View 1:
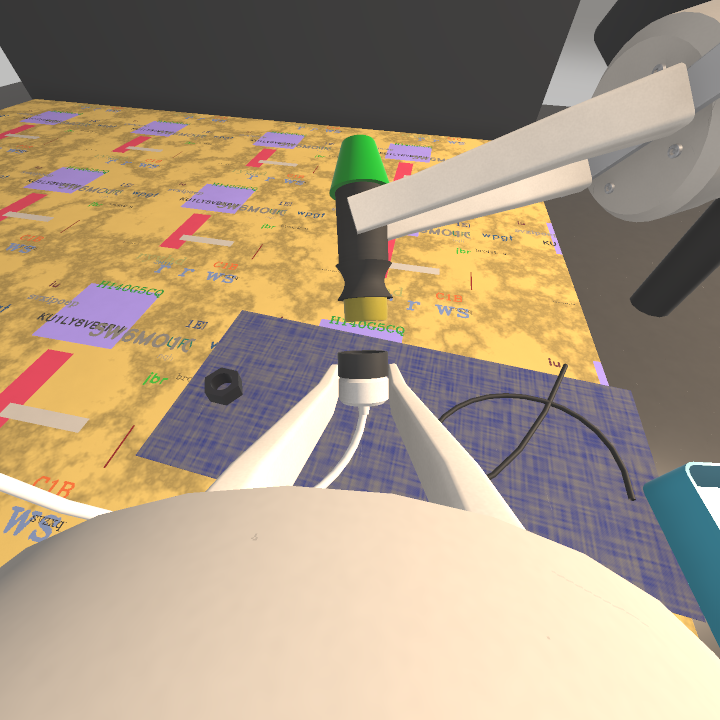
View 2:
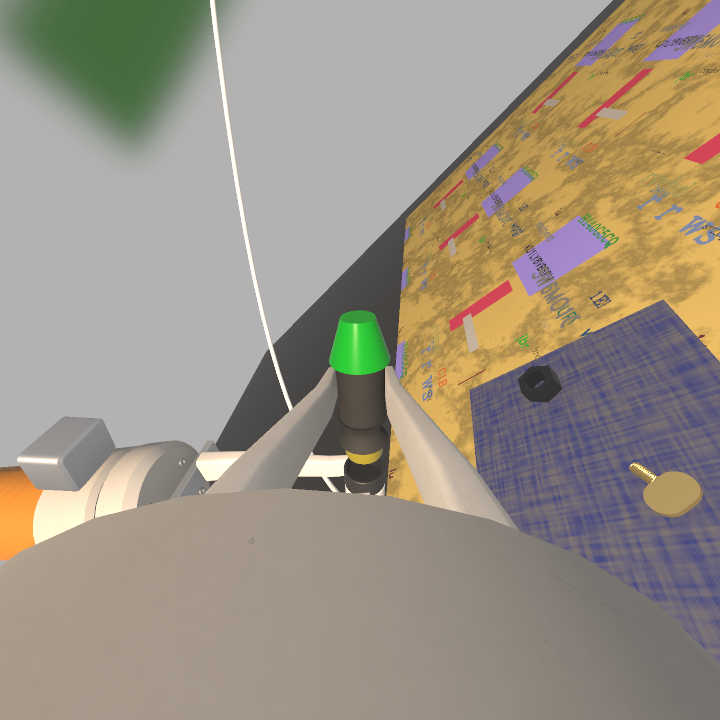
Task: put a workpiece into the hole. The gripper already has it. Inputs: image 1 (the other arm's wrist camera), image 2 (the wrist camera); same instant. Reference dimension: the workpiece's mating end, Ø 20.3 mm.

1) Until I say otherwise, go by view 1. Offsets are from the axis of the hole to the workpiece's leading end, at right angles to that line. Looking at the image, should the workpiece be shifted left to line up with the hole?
Yes

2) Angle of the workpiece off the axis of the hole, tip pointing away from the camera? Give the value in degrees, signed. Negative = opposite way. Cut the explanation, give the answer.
1

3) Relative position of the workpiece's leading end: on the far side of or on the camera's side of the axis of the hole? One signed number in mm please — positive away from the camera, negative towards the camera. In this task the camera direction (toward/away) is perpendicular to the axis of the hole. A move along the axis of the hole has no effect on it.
0.3

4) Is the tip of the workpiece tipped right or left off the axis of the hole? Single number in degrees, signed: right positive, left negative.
1

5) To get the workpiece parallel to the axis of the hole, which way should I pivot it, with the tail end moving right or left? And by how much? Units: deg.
Right, 1°
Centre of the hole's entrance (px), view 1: (362, 351)
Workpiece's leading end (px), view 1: (366, 321)
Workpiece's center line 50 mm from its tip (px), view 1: (361, 210)
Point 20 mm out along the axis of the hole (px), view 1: (361, 309)
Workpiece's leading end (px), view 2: (364, 450)
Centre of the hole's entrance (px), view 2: (364, 466)
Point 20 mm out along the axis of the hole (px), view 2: (363, 440)
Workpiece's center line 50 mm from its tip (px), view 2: (360, 372)
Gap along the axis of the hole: 14.5 mm
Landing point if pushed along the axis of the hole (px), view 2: (364, 469)
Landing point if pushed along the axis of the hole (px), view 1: (366, 351)
